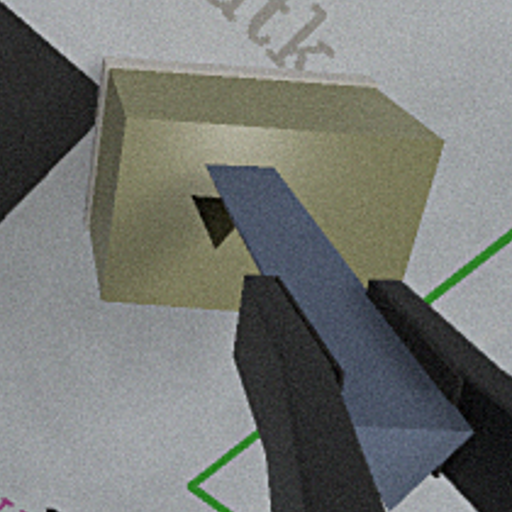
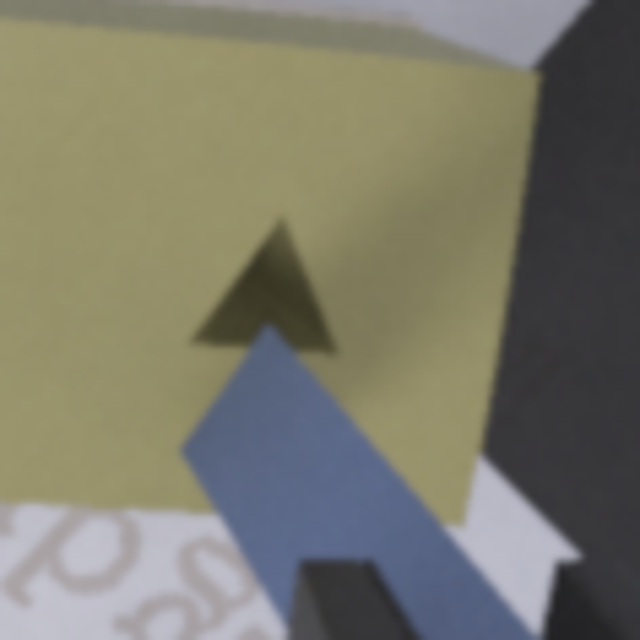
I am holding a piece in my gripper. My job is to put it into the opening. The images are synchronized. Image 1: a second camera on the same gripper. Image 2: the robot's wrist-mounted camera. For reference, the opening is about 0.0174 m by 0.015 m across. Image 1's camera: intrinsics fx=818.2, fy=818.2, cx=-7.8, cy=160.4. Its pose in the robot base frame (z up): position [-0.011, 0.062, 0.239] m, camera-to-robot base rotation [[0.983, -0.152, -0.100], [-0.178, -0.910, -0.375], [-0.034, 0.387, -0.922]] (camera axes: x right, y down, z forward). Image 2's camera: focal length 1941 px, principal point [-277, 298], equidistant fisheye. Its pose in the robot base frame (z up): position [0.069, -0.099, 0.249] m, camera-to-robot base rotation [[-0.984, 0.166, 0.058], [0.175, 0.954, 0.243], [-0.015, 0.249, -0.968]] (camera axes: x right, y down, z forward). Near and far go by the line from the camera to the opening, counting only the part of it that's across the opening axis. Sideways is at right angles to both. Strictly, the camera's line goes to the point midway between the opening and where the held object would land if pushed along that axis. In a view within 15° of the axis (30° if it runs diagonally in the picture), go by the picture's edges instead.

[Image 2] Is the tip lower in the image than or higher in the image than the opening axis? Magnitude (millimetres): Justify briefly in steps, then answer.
Tip at [258, 409], opening at [270, 304]
Gap along the axis ≈ 3.8 mm
Pushed straight in, it lands at [249, 398]
Its miss has a component of 94.3 px down in the image
Scale that way ≈ 8.91 px/mm
Offset = 94.3 / 8.91 = 10.6 mm
Answer: Lower, 10.6 mm
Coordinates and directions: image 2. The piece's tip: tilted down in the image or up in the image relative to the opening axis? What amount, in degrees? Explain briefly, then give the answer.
Tip at [258, 409]
50 mm back along its center line: [403, 605]
If it were straight, that would be at [401, 590]
The difference has a component of 14.6 px down in the image
At about 11.08 px/mm, that's 14.6 / 11.08 = 1.3 mm
Its back end leans asin(1.3 / 50) = 1° that way, so its tip points up in the image
Answer: Up, 1°
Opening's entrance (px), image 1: [222, 215]
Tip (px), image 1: [236, 183]
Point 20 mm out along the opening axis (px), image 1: [241, 254]
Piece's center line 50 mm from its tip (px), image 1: [299, 287]
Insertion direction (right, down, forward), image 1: [0.03, -0.39, 0.92]
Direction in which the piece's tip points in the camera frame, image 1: [0.04, -0.36, 0.93]
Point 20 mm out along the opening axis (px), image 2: [321, 356]
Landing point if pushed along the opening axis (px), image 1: [232, 177]
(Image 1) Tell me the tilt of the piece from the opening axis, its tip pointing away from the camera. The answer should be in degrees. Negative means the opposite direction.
1
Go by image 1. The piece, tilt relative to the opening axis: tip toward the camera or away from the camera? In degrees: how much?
Away, 1°
